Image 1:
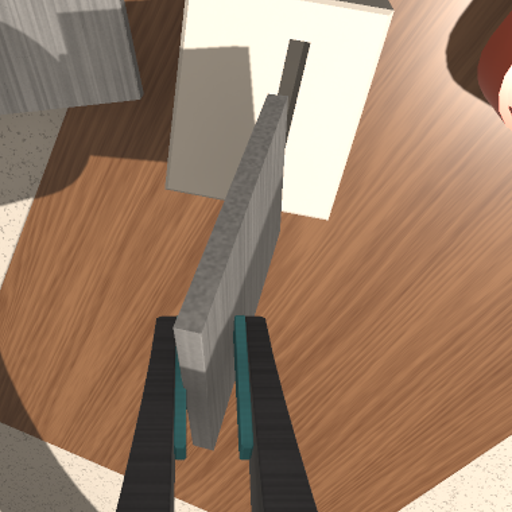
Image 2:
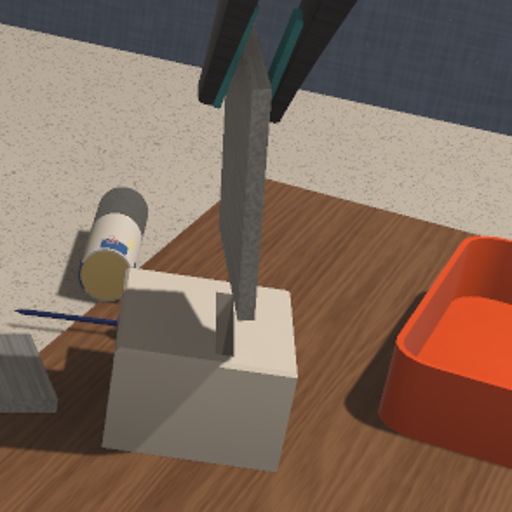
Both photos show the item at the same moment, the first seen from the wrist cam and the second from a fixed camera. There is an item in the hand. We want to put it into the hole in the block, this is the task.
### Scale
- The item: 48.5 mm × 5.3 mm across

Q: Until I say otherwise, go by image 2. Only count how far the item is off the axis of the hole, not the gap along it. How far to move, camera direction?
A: 6.1 mm away from the camera.

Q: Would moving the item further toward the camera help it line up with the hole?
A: No

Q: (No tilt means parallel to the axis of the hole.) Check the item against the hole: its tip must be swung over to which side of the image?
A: Left

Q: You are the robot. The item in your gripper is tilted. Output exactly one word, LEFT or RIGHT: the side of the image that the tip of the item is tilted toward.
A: RIGHT

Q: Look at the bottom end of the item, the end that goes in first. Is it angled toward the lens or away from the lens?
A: away

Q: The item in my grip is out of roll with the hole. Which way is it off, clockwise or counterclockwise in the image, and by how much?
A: Counterclockwise, by 8°.

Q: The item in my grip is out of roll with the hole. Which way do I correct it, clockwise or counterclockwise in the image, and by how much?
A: Clockwise, by 8°.
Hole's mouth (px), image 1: [281, 123]
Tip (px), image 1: [274, 169]
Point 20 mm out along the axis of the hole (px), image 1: [278, 149]
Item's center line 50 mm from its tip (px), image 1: [229, 302]
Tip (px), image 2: [236, 272]
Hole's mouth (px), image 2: [224, 323]
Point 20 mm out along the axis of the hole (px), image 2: [235, 264]
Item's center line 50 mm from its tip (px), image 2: [244, 128]
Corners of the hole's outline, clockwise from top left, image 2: [215, 291], [233, 294], [234, 356], [215, 354]
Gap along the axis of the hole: 20.0 mm
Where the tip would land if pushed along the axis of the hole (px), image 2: [225, 331]
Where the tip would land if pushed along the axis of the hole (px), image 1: [277, 142]

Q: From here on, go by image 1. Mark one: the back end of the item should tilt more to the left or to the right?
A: right

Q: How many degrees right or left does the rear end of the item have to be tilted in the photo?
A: 9° right.
